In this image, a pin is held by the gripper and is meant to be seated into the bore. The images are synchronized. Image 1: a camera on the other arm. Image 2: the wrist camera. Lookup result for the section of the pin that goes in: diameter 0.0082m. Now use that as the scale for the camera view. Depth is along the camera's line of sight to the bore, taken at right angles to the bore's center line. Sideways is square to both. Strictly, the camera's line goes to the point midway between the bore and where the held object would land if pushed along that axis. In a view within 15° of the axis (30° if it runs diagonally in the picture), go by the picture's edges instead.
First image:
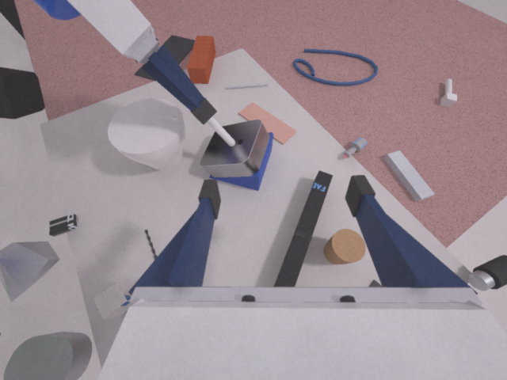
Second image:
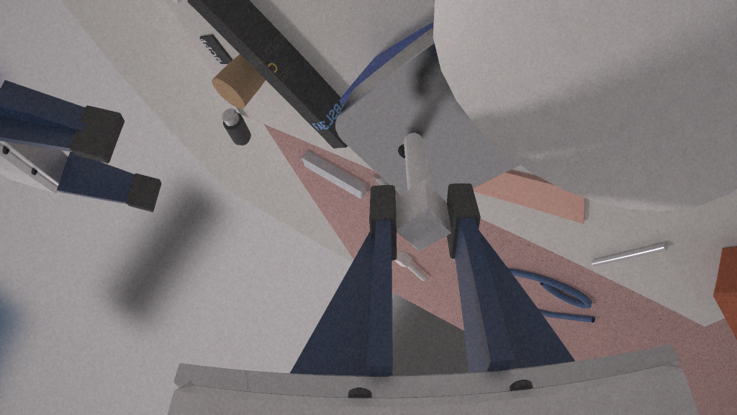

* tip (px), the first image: (233, 145)
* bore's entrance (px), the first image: (240, 141)
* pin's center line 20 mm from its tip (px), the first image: (222, 132)
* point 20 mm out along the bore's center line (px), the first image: (230, 129)
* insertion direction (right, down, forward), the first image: [0.46, 0.52, 0.72]
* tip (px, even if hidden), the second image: (413, 137)
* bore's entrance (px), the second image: (407, 151)
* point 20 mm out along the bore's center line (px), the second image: (399, 180)
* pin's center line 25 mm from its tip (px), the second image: (417, 171)
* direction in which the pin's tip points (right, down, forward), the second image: [0.03, -0.65, 0.76]
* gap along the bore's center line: 0 mm
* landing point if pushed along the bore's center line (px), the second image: (413, 137)
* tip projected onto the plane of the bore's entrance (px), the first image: (234, 145)
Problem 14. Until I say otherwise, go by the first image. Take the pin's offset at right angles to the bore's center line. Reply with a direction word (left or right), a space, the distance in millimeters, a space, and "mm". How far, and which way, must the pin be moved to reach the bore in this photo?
right 8 mm
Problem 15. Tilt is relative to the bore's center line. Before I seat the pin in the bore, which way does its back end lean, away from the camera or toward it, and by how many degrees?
Away from the camera, by 12 degrees.
